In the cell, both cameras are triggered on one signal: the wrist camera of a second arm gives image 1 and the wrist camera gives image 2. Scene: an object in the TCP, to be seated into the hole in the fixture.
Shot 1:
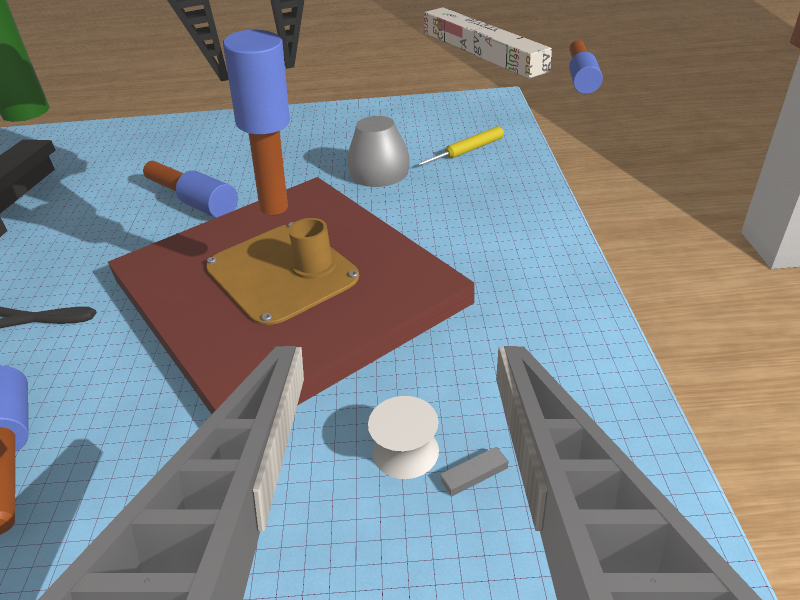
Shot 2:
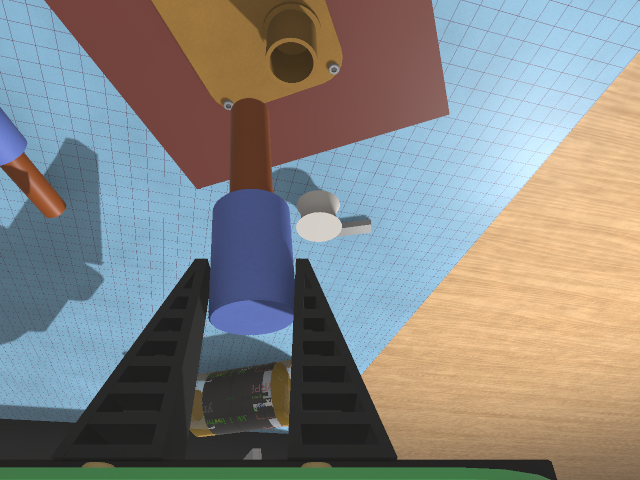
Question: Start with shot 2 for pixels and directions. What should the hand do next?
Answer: Swing the object's back end 5 deg left and 5 deg towards the camera, pivoting on its tip. Shift the object 0.0137 m right and 0.0088 m towards the camera. Then guide it straight in.
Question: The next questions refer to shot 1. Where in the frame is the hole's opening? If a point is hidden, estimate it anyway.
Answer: [307, 228]
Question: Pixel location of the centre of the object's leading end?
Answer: [274, 209]
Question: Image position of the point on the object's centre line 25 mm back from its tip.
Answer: [268, 163]
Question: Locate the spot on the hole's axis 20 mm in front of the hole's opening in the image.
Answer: [301, 193]
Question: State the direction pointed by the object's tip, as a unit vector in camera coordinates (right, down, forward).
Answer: [-0.03, 0.73, 0.69]
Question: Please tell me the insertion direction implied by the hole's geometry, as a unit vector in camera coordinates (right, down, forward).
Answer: [0.06, 0.77, 0.64]
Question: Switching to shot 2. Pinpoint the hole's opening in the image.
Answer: [291, 63]
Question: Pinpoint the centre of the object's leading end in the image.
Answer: [249, 109]
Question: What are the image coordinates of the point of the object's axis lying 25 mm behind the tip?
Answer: [250, 162]
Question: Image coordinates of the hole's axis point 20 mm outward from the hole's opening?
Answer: [290, 95]
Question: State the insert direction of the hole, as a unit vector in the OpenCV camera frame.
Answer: [-0.02, -0.79, 0.62]
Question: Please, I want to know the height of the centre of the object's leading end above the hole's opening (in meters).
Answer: 0.0184
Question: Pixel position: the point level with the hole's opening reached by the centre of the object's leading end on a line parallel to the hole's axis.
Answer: [253, 80]
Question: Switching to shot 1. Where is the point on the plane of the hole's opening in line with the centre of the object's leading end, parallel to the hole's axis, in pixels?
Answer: [280, 241]
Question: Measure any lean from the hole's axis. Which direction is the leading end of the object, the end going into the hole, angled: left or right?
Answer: left
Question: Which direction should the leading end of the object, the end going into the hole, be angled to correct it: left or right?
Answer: right
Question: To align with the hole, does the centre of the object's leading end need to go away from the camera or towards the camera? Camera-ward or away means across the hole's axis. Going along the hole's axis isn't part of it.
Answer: Away
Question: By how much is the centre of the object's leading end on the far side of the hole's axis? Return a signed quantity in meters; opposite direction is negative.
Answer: -0.0079
